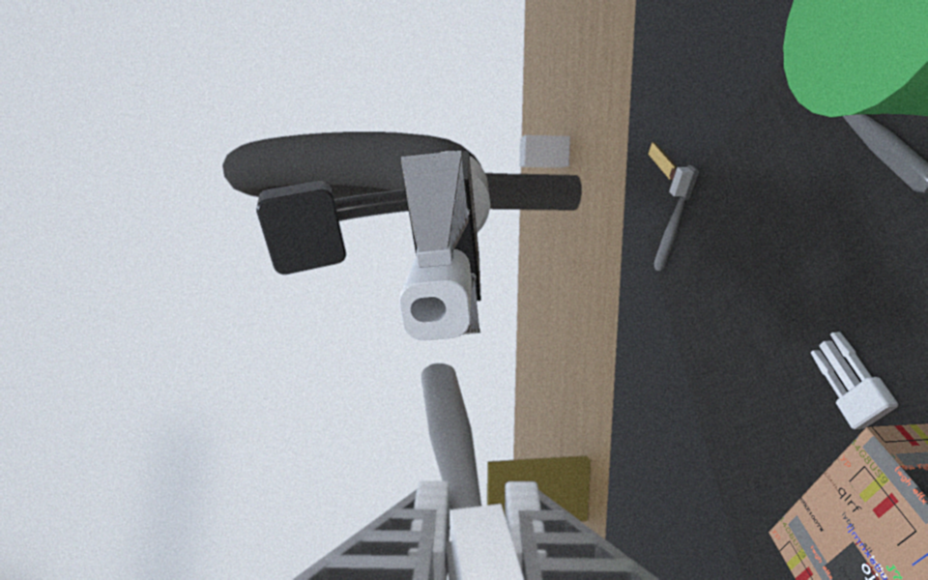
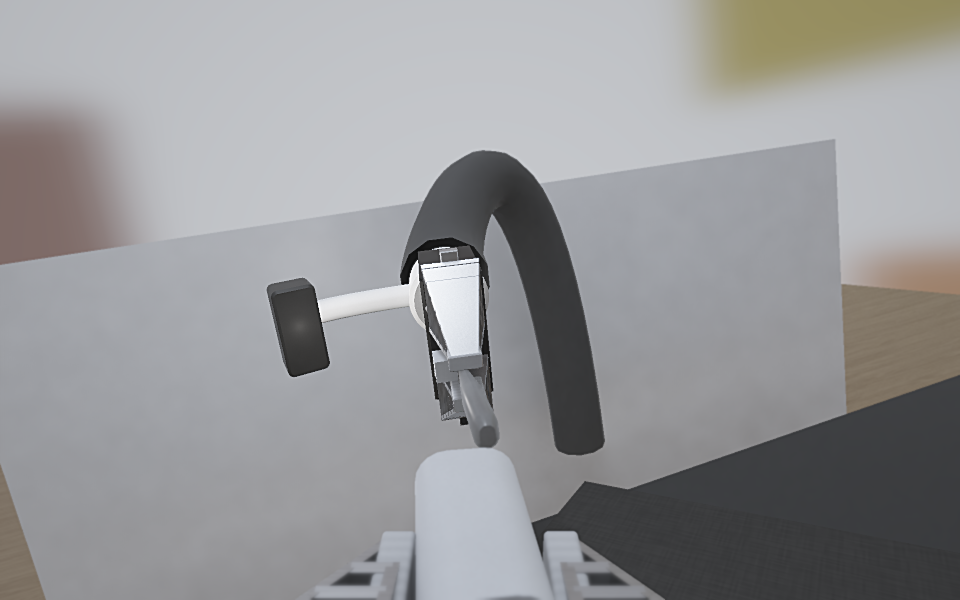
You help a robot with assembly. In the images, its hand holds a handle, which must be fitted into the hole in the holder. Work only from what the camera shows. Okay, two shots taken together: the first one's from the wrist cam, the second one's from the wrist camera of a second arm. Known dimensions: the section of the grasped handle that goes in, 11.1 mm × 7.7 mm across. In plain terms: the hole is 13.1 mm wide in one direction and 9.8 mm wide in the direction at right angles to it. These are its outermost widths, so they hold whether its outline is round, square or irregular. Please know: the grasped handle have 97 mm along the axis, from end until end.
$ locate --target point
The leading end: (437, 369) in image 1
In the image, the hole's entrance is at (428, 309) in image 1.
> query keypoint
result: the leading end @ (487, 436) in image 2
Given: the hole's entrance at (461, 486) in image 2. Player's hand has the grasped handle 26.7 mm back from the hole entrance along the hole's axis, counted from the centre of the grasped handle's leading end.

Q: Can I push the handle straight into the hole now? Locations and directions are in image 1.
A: Not yet. Tilt the handle's rear end 9 degrees left and 4 degrees to the far side, pivoting on its leading end. Roll it 5 degrees counterclockwise, as seen from its rear end. Shift the handle 7 mm left and 8 mm to the near side. Then slide it straight in.
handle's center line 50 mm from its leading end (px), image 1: (458, 471)
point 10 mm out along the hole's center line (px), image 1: (425, 321)
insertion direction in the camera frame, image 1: [0.02, -0.35, 0.93]
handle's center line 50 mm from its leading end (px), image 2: (468, 385)
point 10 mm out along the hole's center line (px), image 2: (457, 461)
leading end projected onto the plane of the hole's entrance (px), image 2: (503, 498)
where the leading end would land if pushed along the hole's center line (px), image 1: (442, 333)
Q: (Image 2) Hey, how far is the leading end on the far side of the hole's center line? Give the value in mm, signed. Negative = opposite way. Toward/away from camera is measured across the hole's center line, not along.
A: 6
